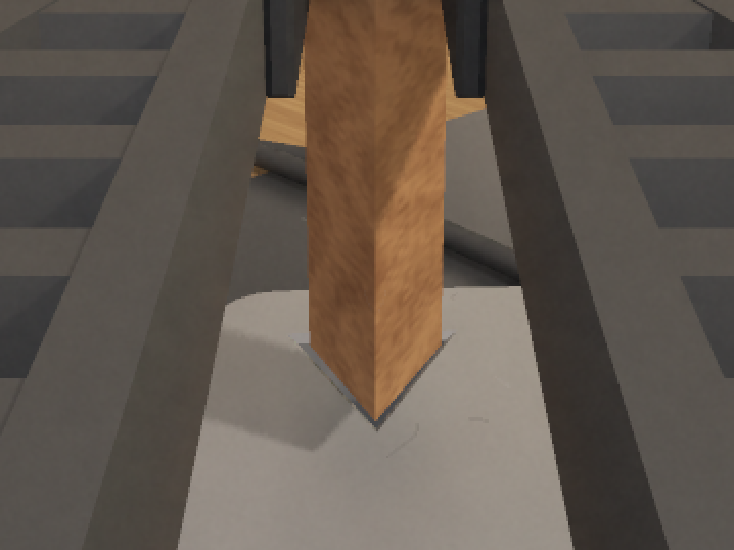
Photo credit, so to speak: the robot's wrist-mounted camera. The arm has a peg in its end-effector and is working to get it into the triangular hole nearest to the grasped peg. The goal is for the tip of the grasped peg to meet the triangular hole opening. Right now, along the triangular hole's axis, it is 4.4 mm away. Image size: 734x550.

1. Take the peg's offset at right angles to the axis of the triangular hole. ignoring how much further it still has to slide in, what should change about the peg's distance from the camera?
make it farther
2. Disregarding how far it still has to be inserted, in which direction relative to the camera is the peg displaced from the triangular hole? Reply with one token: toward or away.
toward
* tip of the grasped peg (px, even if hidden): [375, 376]
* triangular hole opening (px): [373, 363]
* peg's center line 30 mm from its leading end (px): [375, 76]
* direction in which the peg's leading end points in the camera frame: [0.00, 0.95, 0.31]
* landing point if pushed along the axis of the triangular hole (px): [375, 416]
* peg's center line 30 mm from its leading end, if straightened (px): [375, 76]
